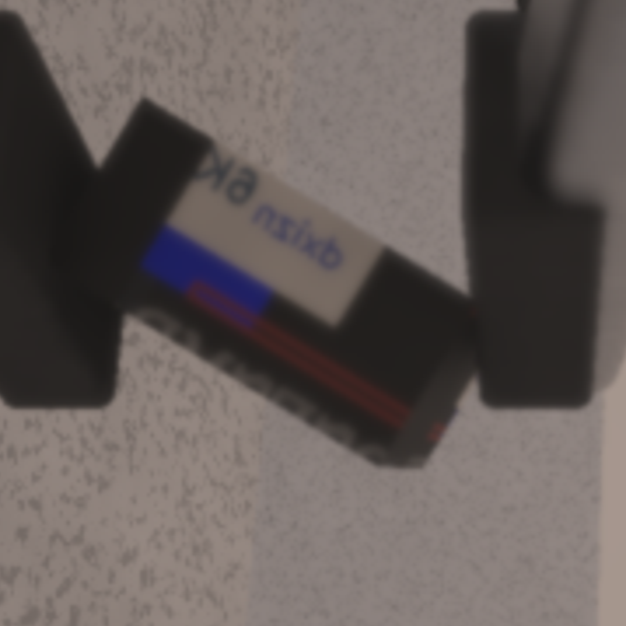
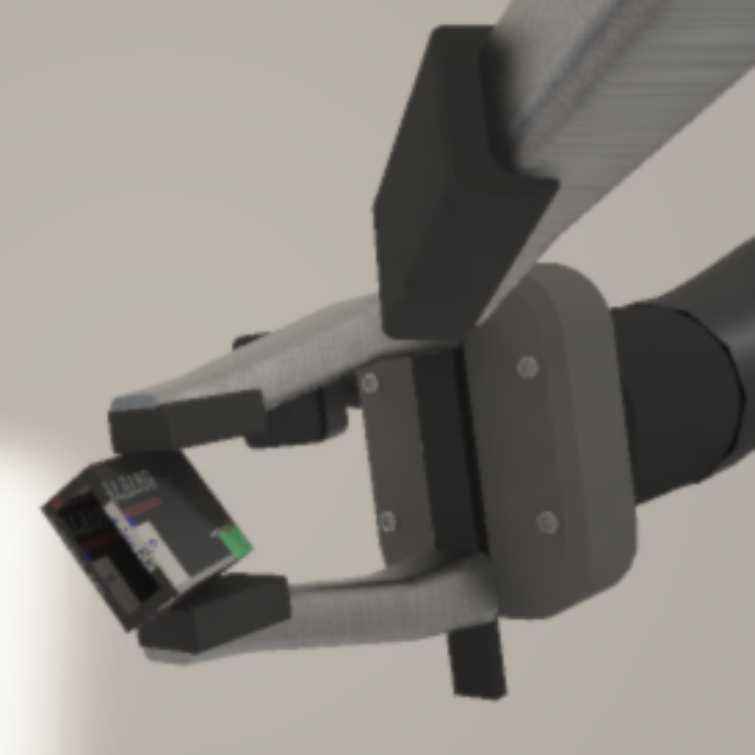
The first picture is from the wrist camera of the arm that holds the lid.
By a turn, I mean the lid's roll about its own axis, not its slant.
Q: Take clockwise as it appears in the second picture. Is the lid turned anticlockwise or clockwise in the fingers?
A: anticlockwise
